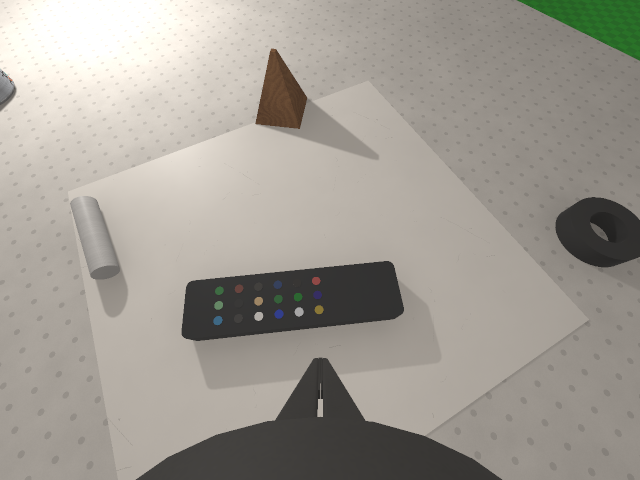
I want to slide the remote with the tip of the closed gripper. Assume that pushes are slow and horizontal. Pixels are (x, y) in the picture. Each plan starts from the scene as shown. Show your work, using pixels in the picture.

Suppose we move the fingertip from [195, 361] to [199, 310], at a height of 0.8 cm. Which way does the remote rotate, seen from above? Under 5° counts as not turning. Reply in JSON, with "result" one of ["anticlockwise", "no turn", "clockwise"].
Center of mass: [294, 300]
Looking along the push, its line passes 7.9 cm left of the center of mass.
Pushing on the left turns it clockwise.
Answer: {"result": "clockwise"}

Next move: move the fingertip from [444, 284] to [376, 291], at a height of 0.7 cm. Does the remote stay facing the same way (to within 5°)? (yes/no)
Center of mass: [294, 300]
The line of the push goes through the center of mass.
That leaves almost no lever to turn it.
Answer: yes
